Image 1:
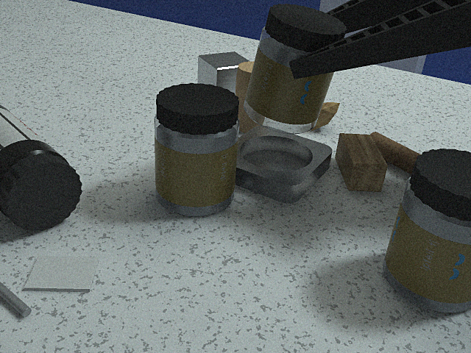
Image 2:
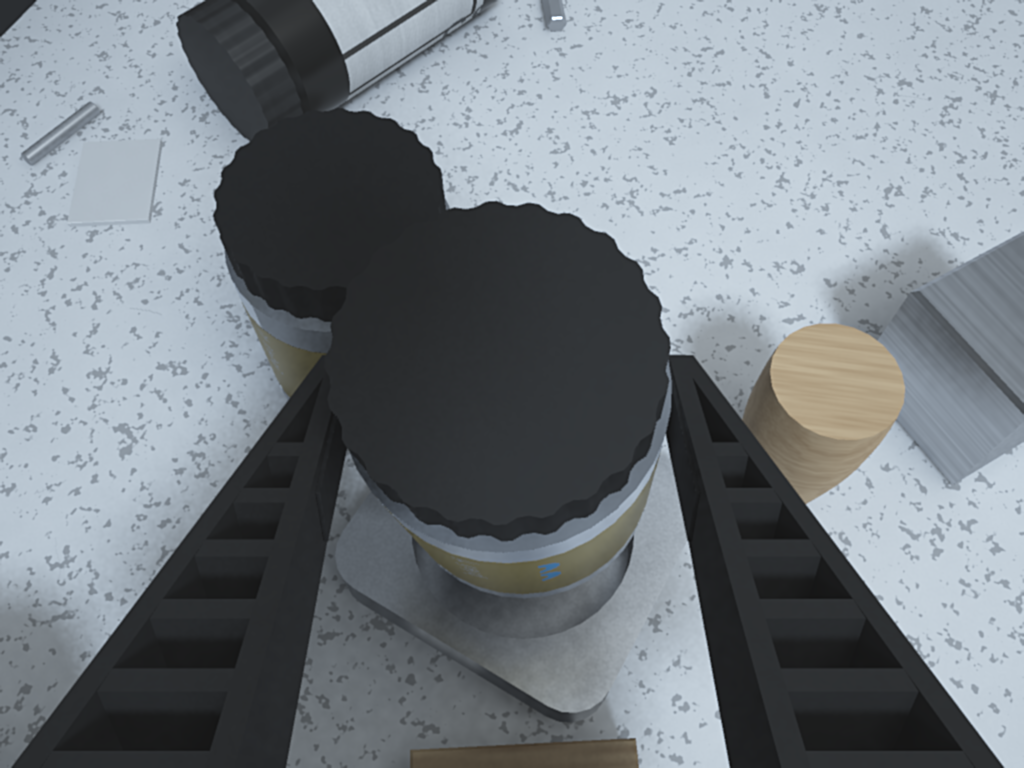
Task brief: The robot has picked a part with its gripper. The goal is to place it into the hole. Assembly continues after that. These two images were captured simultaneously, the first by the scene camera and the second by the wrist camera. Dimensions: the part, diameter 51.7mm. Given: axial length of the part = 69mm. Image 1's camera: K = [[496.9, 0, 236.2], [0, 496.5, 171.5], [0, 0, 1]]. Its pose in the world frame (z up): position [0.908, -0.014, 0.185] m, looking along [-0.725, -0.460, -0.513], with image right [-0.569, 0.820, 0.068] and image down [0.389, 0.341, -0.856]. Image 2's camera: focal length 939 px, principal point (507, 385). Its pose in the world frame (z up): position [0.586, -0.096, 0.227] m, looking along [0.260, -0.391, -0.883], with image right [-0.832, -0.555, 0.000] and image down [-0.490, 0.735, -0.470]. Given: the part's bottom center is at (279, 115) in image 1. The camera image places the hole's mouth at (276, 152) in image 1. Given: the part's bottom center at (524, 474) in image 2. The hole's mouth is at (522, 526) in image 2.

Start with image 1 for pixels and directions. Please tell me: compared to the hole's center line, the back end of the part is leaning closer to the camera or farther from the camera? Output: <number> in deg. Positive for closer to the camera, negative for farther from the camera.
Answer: +4
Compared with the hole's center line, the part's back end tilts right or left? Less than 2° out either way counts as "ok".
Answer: Right
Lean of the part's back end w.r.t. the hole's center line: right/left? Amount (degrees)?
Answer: Right, 9°
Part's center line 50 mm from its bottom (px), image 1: (299, 47)
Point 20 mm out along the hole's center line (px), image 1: (279, 127)
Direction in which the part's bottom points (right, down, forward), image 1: [-0.21, 0.80, 0.57]
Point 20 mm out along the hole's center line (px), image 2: (524, 495)
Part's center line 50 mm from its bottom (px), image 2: (506, 397)
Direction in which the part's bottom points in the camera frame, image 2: [0.08, 0.34, 0.94]
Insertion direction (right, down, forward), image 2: [0.00, 0.47, 0.88]
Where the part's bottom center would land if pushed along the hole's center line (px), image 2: (522, 521)
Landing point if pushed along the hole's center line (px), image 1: (274, 152)
